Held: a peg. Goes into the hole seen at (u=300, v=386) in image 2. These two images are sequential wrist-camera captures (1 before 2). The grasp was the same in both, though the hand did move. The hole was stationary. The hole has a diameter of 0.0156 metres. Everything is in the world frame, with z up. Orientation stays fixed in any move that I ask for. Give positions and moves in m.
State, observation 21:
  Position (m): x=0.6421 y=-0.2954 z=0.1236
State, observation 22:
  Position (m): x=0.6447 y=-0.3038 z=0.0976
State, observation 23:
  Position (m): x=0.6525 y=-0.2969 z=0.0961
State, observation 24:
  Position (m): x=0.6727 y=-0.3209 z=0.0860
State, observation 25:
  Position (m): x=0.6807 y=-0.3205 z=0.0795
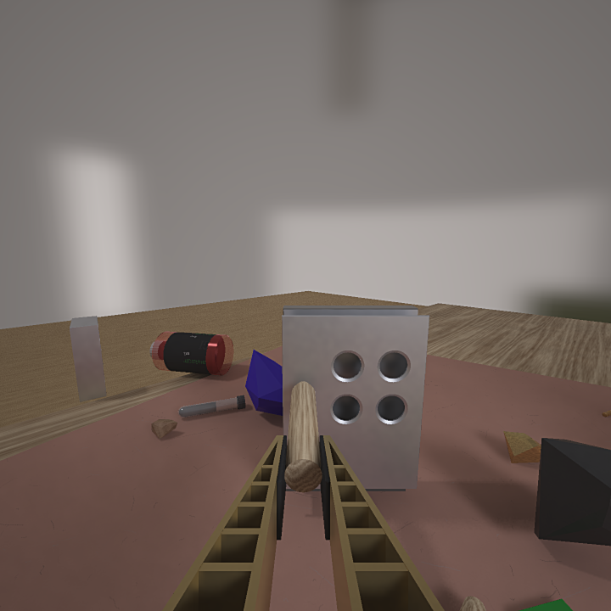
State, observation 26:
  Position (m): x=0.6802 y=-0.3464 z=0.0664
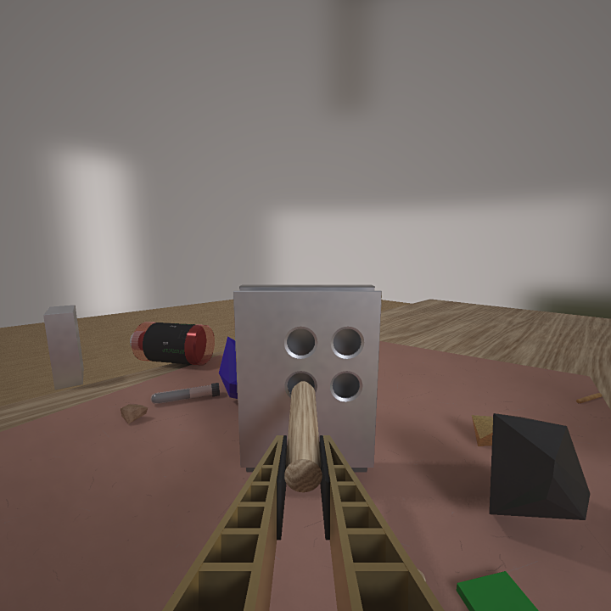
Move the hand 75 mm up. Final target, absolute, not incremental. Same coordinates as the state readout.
x=0.6802 y=-0.3464 z=0.1414

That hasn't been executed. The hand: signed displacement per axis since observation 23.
x=0.0277 y=-0.0495 z=-0.0297
